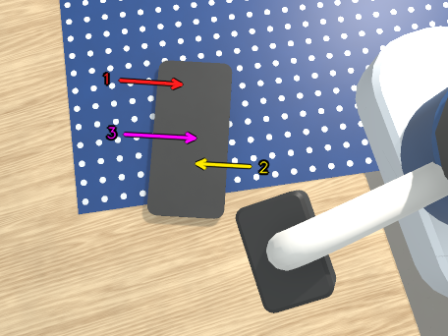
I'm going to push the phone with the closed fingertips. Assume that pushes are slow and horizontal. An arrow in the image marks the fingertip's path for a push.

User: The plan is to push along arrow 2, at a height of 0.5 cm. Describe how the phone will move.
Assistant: It slides, and turns clockwise by about 20° (seen from above).

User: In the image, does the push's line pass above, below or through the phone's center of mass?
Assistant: Below it

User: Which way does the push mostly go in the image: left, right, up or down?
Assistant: left

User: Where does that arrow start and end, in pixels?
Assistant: From [250, 166] to [197, 163]
